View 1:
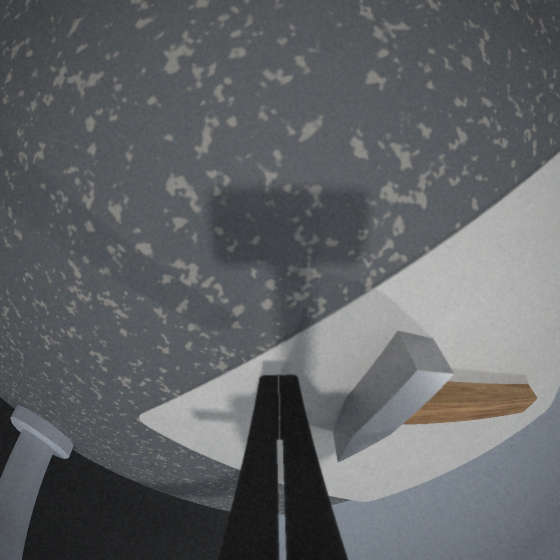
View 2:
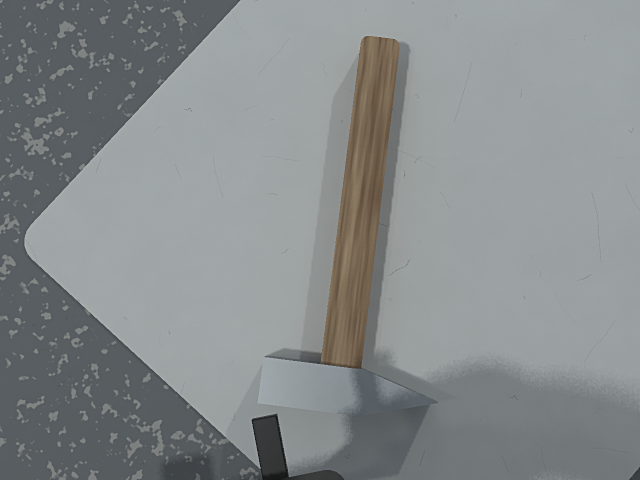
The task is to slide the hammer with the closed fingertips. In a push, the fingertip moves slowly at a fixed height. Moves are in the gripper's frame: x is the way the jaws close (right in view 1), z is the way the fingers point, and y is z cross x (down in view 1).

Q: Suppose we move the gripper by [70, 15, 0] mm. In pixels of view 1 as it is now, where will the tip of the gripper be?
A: [418, 383]

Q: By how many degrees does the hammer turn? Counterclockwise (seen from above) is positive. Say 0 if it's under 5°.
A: -32
